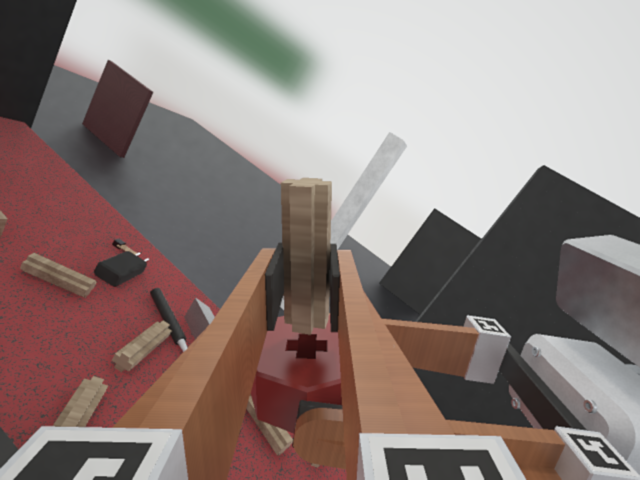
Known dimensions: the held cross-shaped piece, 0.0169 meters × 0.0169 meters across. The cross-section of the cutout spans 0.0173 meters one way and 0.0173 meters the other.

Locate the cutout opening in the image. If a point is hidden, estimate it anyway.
(306, 345)
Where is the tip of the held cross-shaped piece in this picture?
(306, 320)
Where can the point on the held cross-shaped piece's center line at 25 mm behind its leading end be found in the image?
(306, 265)
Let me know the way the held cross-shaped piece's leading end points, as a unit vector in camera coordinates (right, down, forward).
[-0.02, 0.94, 0.33]
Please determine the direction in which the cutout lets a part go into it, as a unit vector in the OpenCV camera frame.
[-0.02, 0.96, 0.28]
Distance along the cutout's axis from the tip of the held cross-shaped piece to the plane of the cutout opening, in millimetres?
10.9 mm
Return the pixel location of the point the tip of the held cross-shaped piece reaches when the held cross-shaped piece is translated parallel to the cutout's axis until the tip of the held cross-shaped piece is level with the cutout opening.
(306, 343)
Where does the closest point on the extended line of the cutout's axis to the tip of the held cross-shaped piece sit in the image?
(306, 322)
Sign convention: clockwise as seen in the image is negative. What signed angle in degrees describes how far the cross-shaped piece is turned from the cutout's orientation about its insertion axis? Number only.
-12
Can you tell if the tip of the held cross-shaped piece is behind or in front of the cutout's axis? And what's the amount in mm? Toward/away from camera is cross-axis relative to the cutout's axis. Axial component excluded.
1.0 mm behind
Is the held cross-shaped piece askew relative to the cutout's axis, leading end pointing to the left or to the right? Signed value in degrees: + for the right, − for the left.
0
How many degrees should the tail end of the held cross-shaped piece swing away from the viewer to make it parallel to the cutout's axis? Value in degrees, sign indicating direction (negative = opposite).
+3
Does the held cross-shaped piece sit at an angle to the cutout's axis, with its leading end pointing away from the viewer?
yes
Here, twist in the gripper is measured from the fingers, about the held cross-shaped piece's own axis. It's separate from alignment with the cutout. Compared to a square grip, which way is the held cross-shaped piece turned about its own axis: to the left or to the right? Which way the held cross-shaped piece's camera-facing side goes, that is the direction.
left
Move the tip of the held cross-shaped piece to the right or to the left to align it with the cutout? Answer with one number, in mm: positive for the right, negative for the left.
+0.1
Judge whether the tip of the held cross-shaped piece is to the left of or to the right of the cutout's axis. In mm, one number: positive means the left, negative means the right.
+0.1
